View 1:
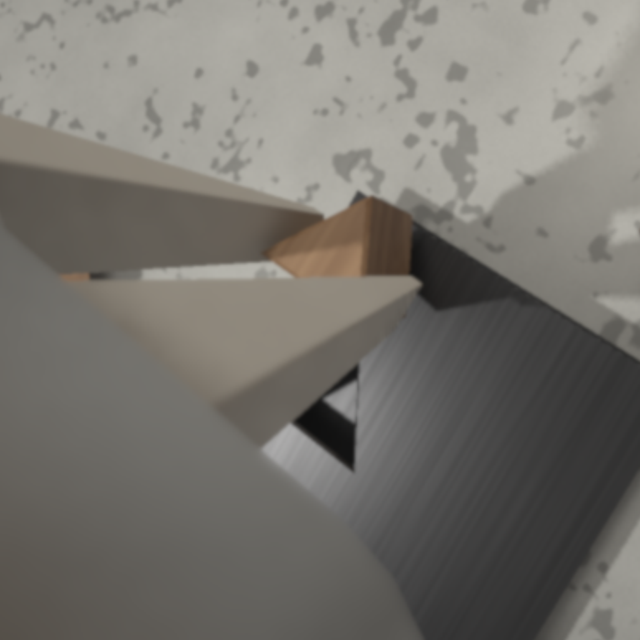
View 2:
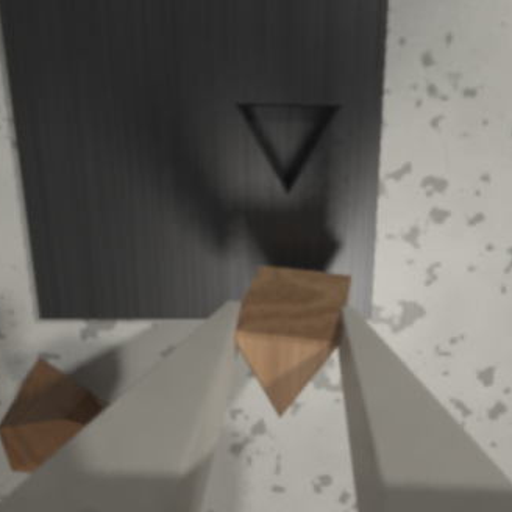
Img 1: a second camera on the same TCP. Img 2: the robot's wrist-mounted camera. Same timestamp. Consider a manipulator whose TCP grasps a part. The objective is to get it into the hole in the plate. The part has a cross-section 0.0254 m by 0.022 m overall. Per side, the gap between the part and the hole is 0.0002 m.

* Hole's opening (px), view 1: [328, 414]
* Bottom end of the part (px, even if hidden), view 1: [381, 264]
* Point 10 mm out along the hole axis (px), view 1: [309, 420]
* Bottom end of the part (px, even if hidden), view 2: [304, 293]
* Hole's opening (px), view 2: [288, 135]
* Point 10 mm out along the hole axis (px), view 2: [288, 141]
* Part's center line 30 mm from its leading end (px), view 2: [287, 347]
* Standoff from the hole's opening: 8.2 mm
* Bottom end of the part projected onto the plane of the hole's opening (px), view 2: [303, 282]
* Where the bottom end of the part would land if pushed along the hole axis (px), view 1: [394, 266]
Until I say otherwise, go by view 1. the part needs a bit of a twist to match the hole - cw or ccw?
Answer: ccw
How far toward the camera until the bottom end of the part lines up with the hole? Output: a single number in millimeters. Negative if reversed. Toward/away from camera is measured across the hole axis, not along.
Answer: -21.3
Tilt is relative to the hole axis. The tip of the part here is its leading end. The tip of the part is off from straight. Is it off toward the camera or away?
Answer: away
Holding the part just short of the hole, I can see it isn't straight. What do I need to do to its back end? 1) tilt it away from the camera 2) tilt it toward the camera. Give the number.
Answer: 1
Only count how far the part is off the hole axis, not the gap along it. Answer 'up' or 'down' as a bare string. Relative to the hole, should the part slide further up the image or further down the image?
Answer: down
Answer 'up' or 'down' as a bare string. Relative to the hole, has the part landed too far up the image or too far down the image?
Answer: up
